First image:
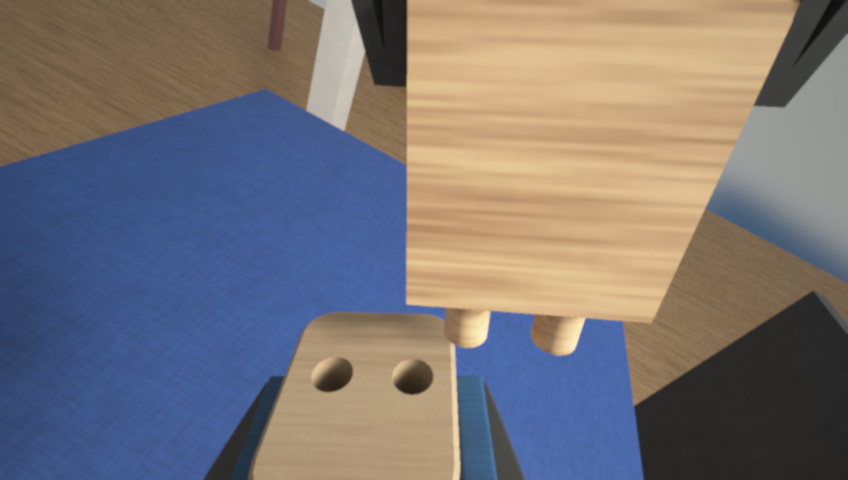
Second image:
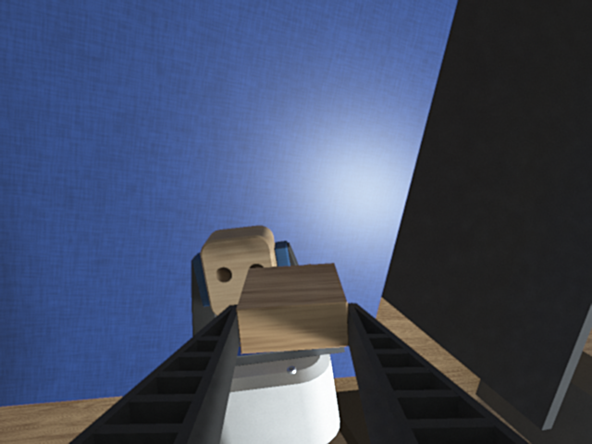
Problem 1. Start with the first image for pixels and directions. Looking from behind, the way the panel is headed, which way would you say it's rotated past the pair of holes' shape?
Clockwise.
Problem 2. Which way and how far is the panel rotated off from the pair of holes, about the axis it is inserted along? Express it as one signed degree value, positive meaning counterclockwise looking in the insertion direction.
-3.0°
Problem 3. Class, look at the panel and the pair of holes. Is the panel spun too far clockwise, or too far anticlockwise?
clockwise
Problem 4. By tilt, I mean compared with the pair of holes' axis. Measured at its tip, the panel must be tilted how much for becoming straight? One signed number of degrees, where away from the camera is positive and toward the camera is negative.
+3.2°
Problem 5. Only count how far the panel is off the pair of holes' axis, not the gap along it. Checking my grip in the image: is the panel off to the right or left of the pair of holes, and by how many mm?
Right, 25.9 mm
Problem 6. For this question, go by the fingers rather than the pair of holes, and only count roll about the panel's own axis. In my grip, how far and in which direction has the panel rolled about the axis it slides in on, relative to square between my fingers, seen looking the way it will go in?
3.2° counterclockwise
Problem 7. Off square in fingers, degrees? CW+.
-3.2°
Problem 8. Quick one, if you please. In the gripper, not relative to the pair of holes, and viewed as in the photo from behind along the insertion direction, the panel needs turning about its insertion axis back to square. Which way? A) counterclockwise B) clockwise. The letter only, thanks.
B
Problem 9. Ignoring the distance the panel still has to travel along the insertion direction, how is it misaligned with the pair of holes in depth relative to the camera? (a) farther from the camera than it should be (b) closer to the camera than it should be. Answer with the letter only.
a
